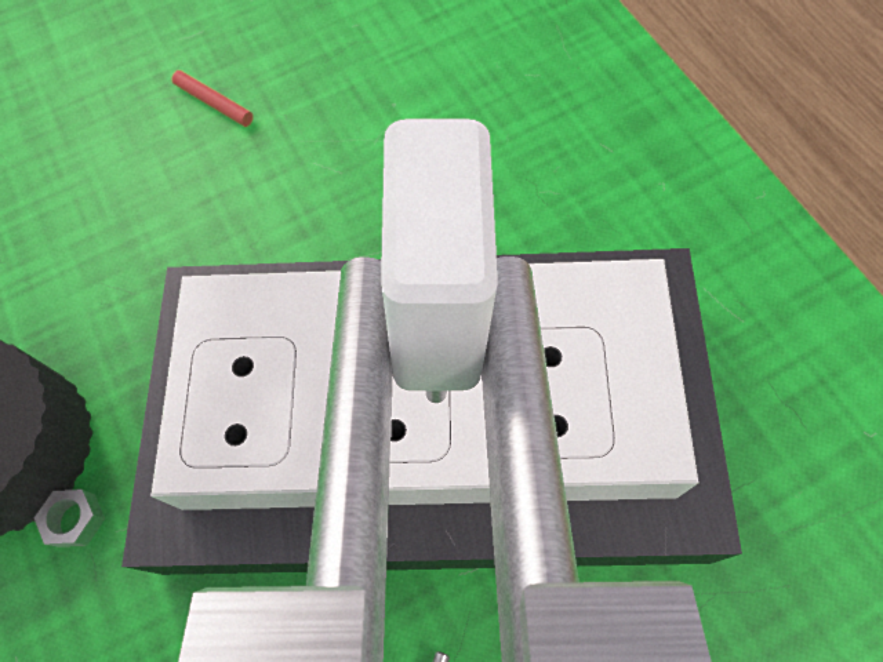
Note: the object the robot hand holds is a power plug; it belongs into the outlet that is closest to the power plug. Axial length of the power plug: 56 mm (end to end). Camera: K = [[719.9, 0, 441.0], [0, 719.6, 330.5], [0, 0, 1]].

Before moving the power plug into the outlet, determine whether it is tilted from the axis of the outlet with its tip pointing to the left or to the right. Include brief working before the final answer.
Tip at x=435, y=352
50 mm back along its center line: x=438, y=220
If it were straight, that would be at x=417, y=229
The difference has a component of 22.8 px to the right
At about 6.67 px/mm, that's 22.8 / 6.67 = 3.4 mm
Its top leans asin(3.4 / 50) = 4° that way, so its tip points to the left
So: left

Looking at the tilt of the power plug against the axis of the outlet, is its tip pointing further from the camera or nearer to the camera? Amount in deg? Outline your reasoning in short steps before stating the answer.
If it were straight, the power plug would be seen about 22° from end-on
It's seen about 23° from end-on
Its top leans 23 - 22 = 1° further from the camera, so its tip points nearer to the camera
So: nearer, 1°

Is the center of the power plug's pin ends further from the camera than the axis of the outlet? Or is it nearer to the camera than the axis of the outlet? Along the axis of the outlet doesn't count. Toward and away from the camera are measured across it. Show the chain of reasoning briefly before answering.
Tip at x=435, y=352, outlet at x=395, y=395
Gap along the axis ≈ 38.3 mm
Pushed straight in, it lands at x=443, y=405
Its miss has a component of 21.8 px nearer to the camera
Scale that way ≈ 3.62 px/mm
Offset = 21.8 / 3.62 = 6.0 mm
So: nearer
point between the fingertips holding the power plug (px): x=436, y=297
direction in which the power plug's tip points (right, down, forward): [-0.01, 0.42, 0.91]
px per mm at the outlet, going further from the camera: 3.6
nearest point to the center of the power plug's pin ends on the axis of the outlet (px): x=376, y=340
